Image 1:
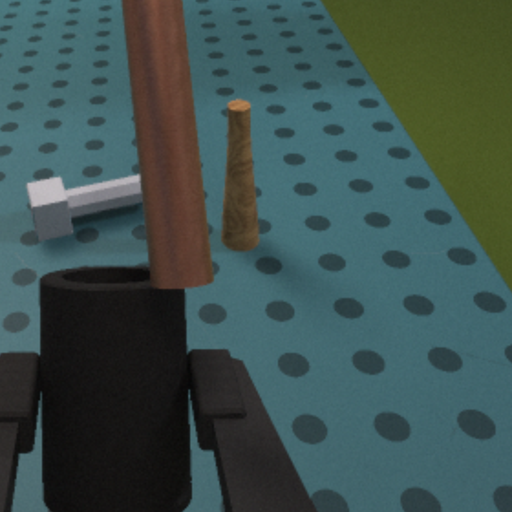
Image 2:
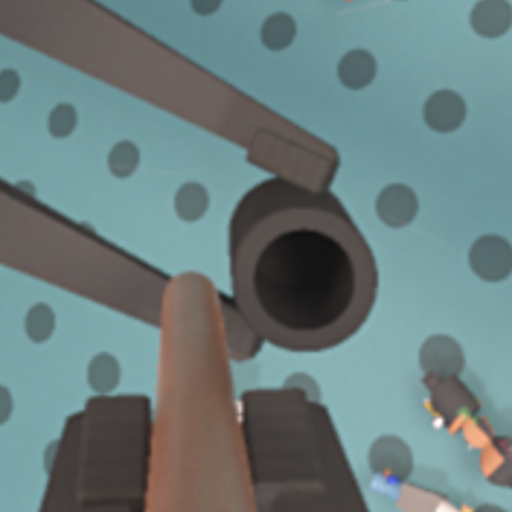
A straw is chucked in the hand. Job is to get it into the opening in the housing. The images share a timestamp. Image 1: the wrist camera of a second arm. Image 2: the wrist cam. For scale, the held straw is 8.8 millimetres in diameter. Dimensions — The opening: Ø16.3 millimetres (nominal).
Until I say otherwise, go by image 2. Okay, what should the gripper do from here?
Swing the straw's rear end 4 deg down in the image, pivoting on its tip. Move the straw 18.1 mm right and 3.1 mm up in the image. Then push it straight in.
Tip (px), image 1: [182, 282]
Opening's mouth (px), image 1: [111, 275]
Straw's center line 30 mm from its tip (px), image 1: [159, 72]
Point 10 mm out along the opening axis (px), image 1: [110, 213]
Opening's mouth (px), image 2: [304, 279]
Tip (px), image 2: [190, 299]
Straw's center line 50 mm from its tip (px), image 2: [194, 379]
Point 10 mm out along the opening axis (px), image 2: [309, 295]
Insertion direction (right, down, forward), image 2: [0.05, 0.02, 1.00]
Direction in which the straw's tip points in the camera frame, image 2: [0.03, 0.09, 1.00]
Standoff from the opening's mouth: 1.1 mm
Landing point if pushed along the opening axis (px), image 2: [190, 297]
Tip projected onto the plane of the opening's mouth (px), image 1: [182, 290]

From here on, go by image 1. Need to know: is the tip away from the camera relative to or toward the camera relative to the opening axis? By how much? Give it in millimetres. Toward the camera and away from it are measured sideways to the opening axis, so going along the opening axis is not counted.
Toward, 15.0 mm

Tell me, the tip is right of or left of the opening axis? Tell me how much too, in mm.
Right, 10.6 mm

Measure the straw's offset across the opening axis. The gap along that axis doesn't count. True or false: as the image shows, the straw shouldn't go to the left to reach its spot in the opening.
False
